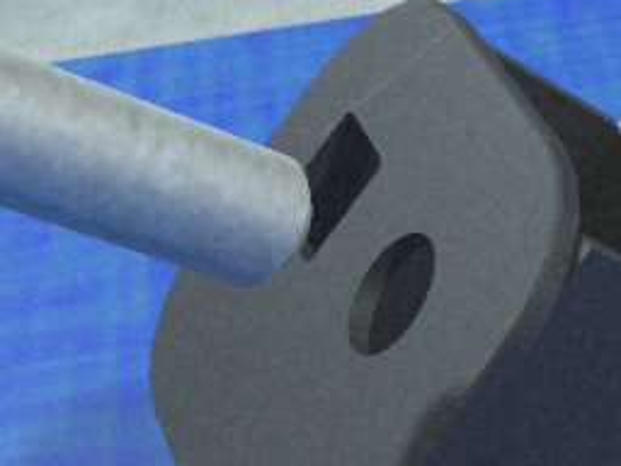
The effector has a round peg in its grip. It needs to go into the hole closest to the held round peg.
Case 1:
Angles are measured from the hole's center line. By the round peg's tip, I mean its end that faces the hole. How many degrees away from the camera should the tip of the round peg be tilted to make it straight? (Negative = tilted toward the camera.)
-8°

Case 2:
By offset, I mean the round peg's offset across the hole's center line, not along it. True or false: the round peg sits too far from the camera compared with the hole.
False

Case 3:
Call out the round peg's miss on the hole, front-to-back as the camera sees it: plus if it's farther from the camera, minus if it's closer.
-5 mm

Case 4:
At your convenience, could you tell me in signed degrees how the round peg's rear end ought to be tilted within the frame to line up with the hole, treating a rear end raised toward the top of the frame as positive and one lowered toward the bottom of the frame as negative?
+6°

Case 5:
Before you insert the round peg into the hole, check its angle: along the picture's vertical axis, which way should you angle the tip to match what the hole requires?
Down
